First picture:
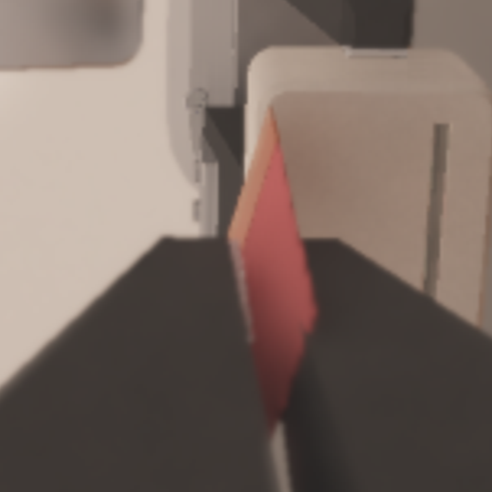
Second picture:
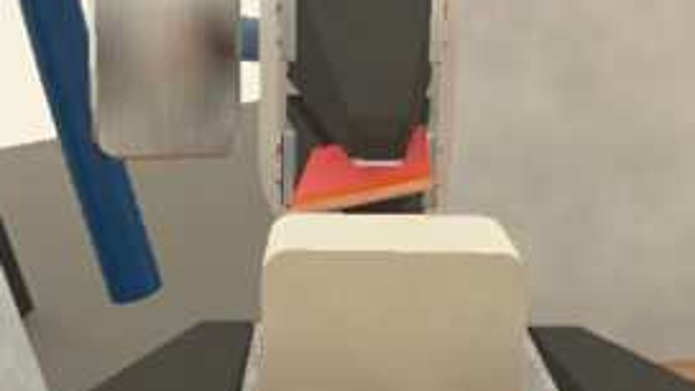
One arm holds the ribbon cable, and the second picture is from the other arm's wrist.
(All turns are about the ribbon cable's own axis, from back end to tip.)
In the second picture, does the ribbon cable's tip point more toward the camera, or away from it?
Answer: toward

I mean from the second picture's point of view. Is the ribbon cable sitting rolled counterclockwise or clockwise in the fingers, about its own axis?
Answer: counterclockwise
